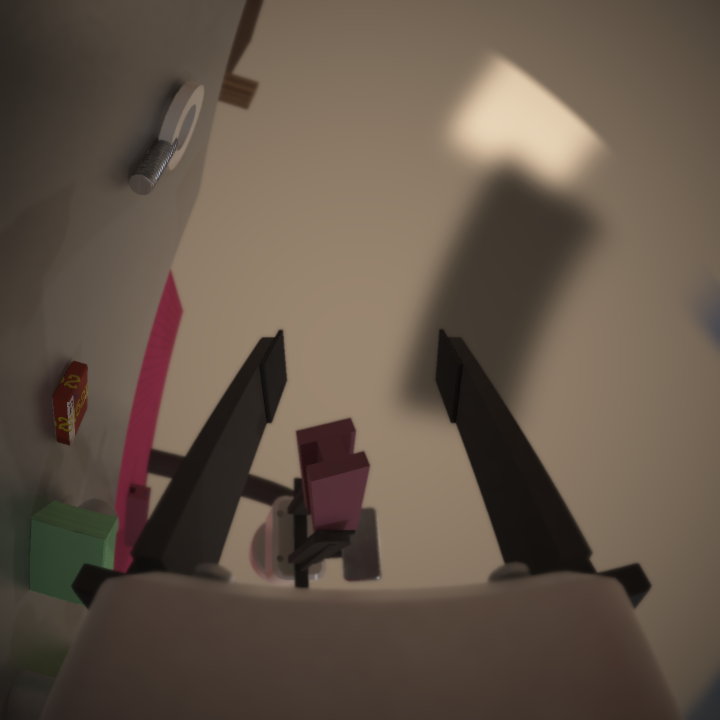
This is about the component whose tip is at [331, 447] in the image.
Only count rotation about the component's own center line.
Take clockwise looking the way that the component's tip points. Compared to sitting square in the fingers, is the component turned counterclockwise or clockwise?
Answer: clockwise

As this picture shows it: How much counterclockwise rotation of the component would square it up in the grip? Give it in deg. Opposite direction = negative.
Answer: -15

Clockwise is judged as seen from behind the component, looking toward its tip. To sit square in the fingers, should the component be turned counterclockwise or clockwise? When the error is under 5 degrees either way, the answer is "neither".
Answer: counterclockwise
